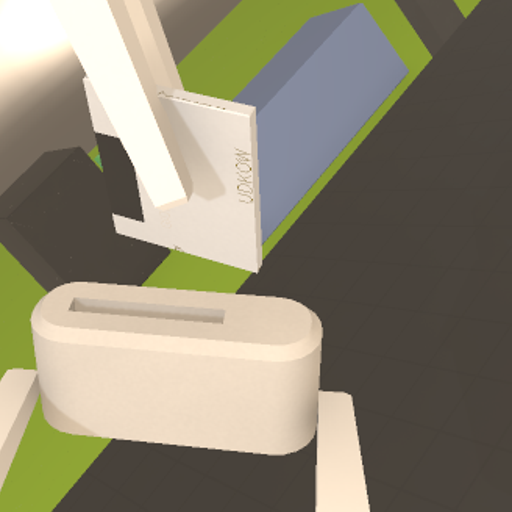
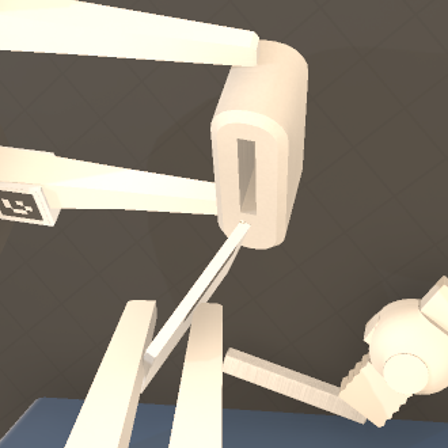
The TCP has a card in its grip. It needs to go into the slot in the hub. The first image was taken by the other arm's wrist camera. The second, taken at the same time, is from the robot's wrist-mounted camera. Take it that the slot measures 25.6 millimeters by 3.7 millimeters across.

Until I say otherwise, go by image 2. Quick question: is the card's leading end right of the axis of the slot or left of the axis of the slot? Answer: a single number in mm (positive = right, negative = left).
1.5
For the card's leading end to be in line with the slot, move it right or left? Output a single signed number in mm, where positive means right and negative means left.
-1.5
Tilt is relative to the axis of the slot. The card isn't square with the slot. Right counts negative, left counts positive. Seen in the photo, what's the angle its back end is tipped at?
17.0°
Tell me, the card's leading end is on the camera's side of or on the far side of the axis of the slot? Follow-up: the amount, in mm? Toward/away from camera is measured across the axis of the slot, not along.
far side, 6.9 mm
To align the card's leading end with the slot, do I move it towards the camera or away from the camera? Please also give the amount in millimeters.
towards, 6.9 mm
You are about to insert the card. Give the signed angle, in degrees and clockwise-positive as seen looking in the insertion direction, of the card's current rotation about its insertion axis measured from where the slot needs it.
+15.2°
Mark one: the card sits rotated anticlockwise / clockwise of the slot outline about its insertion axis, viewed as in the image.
clockwise
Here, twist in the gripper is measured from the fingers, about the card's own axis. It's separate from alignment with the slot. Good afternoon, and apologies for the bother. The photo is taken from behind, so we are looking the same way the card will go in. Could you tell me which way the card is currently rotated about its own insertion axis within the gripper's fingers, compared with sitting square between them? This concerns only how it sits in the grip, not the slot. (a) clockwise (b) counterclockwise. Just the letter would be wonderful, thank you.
a
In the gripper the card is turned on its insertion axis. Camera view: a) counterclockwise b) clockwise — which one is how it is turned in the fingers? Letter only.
b
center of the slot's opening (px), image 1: [146, 310]
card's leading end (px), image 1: [187, 248]
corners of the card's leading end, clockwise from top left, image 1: [122, 224], [262, 263], [257, 274], [116, 233]
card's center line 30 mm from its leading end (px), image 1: [168, 103]
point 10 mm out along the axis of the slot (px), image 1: [143, 259]
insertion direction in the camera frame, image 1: [0.02, 0.87, 0.49]
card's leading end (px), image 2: [234, 247]
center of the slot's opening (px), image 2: [247, 179]
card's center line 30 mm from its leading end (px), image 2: [149, 365]
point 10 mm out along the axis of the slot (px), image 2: [235, 218]
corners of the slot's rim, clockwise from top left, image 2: [237, 138], [255, 141], [256, 215], [240, 212]
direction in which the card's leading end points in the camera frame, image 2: [0.54, -0.66, 0.52]
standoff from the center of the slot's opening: 12.5 mm
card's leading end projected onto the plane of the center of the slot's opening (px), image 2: [248, 199]
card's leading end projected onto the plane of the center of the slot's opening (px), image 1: [189, 313]
